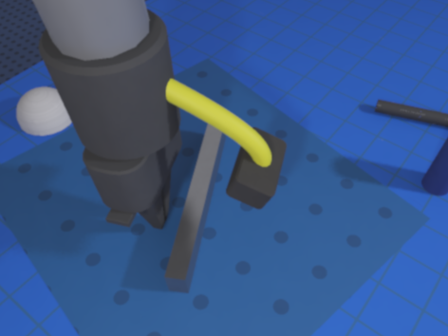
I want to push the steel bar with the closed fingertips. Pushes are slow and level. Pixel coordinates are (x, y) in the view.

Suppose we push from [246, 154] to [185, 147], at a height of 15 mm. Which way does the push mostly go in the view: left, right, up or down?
left

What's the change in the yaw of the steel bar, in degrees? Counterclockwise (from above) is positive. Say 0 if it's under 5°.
24
